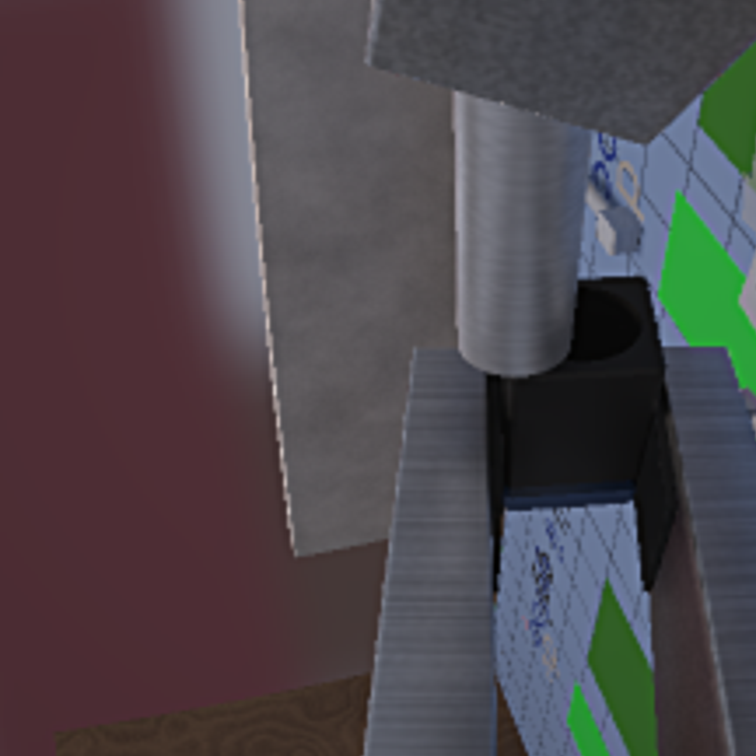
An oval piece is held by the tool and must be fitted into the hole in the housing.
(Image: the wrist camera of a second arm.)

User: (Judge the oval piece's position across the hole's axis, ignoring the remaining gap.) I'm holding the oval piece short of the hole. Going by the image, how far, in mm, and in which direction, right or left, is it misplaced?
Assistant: 5 mm, left
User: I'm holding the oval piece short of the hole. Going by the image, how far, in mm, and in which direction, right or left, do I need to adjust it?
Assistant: 5 mm, right
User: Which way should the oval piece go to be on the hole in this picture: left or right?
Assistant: right
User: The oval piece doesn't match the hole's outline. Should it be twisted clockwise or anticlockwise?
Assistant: anticlockwise
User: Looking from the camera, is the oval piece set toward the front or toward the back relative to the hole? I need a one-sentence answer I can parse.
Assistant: It is set toward the front.
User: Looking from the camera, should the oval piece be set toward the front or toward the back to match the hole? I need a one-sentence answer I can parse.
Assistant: It should be set toward the back.
